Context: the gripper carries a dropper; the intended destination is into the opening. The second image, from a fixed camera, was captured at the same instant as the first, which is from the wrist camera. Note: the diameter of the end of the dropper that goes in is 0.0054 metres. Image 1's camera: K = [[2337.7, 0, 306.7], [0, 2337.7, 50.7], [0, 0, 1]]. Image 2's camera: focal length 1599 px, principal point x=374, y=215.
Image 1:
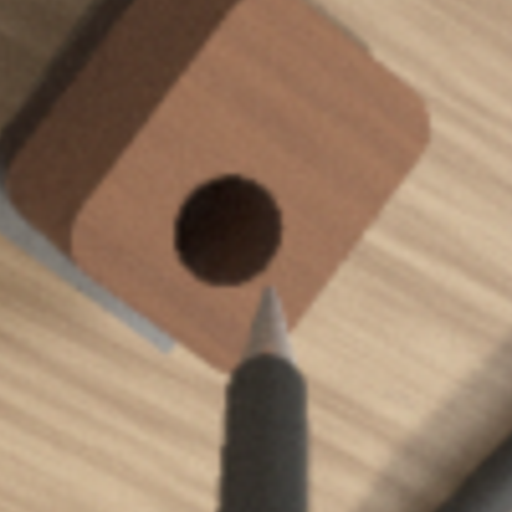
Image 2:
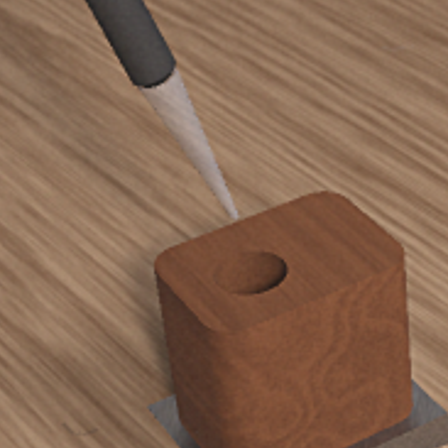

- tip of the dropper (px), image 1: x=269, y=291
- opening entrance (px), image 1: x=228, y=231
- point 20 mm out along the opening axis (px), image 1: x=300, y=278
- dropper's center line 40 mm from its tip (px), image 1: x=264, y=481
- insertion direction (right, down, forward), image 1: [-0.32, -0.12, 0.94]
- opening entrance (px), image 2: x=250, y=272
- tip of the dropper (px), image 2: x=234, y=217
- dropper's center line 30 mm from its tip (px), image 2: x=129, y=27
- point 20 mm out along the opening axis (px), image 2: x=235, y=148
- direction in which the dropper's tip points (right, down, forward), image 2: [0.38, 0.77, 0.51]
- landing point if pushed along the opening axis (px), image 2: x=243, y=285
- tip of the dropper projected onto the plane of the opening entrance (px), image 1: x=230, y=264

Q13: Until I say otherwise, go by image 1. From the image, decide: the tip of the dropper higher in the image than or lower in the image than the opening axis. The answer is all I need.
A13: lower

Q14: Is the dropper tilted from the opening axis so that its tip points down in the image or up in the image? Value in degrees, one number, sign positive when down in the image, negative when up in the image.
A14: -5.6

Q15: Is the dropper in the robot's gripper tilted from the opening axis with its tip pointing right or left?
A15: right

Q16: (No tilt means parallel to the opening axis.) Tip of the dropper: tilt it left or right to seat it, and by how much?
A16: Left by 18.5°
